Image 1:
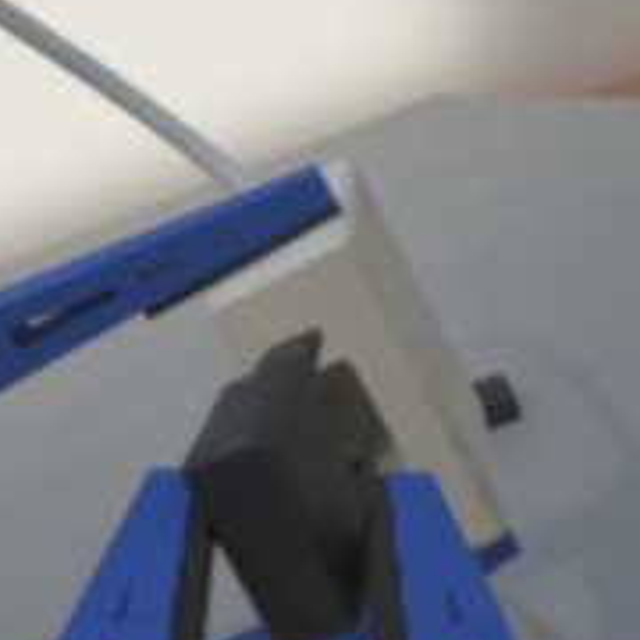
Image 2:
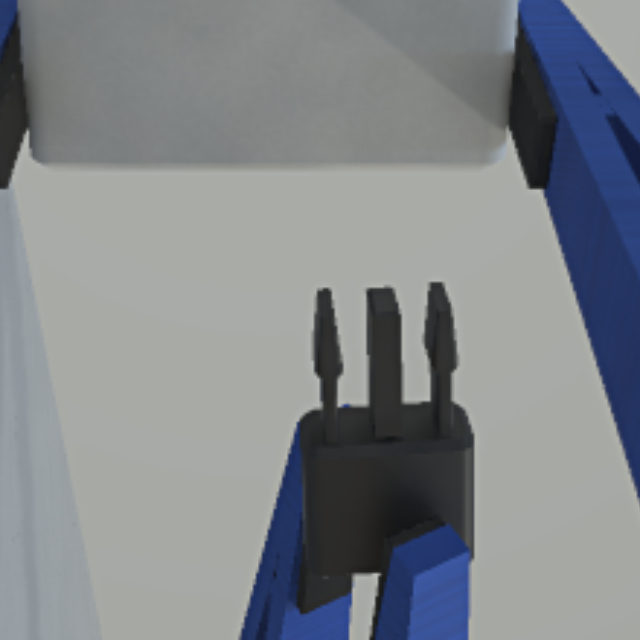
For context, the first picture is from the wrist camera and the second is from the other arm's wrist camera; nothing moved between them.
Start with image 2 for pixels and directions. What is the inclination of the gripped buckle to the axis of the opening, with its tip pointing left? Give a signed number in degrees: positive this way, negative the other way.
3

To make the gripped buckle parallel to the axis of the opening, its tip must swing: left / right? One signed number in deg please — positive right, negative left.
3

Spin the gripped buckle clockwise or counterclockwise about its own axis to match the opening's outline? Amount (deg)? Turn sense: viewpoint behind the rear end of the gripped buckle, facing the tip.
2° counterclockwise

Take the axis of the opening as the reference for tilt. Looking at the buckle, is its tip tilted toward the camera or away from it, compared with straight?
away

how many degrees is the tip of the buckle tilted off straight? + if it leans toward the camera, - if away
-5°

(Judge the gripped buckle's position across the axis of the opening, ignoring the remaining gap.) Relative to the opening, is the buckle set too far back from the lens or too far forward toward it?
Too far back from the lens, 4 mm.

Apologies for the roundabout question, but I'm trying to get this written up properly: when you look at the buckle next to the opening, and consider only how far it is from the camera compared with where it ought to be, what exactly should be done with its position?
Move it closer to the camera

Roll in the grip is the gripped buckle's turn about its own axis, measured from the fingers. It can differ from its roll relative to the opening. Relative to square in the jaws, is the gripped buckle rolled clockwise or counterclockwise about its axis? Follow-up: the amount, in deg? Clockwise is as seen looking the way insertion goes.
27° counterclockwise
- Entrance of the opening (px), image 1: (355, 427)
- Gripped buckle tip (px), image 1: (323, 398)
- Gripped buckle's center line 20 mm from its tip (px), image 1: (298, 471)
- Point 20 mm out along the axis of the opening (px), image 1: (354, 491)
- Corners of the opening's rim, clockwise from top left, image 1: (296, 380), (347, 355), (412, 472), (361, 496)
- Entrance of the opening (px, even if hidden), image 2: (269, 131)
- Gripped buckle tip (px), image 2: (383, 299)
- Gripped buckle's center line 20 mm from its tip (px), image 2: (385, 439)
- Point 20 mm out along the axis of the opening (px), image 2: (268, 281)
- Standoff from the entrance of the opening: 25 mm
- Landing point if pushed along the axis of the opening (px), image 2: (390, 117)
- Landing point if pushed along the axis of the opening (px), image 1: (327, 328)

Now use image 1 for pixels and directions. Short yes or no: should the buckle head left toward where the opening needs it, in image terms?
No

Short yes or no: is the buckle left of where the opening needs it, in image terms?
Yes
